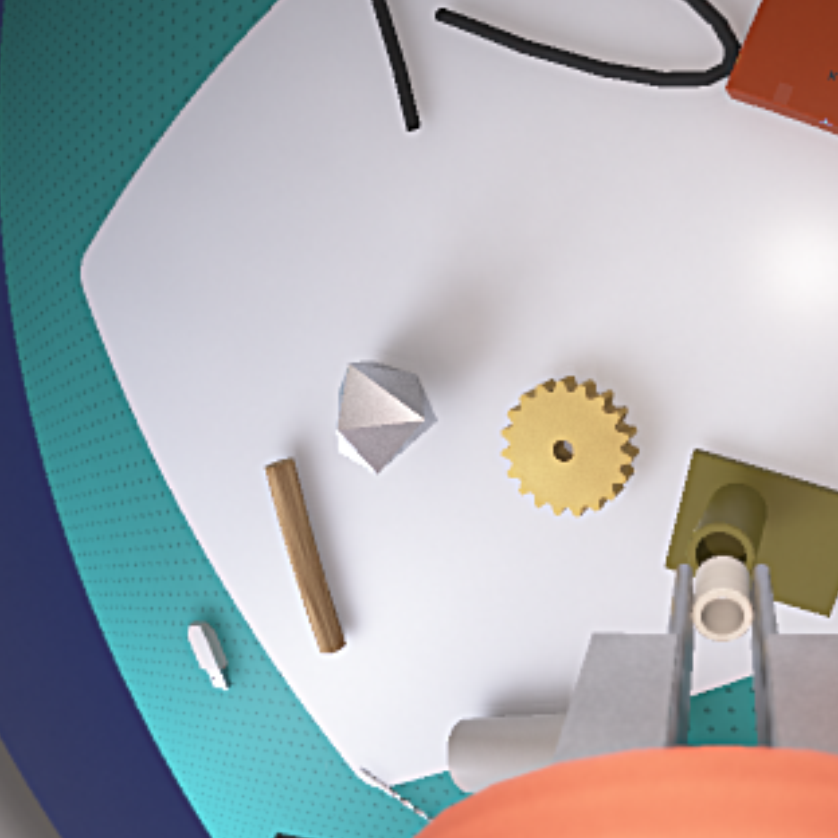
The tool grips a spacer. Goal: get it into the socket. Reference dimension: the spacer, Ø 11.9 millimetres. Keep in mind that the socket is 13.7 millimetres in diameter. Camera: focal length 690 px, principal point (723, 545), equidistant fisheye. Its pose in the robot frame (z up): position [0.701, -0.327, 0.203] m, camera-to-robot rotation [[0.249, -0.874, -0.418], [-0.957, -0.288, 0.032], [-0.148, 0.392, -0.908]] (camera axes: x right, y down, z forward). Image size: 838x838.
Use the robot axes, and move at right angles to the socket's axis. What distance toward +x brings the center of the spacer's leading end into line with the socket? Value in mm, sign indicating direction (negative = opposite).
-10.7

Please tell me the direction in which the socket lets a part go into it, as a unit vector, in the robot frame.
[0.00, 0.00, -1.00]

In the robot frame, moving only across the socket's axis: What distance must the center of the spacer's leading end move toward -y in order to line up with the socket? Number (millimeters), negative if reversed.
-3.1

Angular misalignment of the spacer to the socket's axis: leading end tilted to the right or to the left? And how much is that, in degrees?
8° left

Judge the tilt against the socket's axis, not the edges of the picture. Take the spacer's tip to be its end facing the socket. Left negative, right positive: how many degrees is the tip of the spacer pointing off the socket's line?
-8°

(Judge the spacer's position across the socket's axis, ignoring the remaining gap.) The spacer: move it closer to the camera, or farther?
Farther

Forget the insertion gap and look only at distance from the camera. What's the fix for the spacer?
Move it away from the camera.

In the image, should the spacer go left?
Yes

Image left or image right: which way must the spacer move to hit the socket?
Image left
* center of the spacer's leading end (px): (722, 581)
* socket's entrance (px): (720, 555)
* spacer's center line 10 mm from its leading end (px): (722, 603)
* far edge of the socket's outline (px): (713, 577)
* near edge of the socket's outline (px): (728, 533)
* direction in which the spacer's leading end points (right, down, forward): [0.00, -0.40, 0.92]
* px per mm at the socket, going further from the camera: 3.4
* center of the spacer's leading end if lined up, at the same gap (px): (697, 618)
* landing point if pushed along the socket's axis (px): (742, 523)
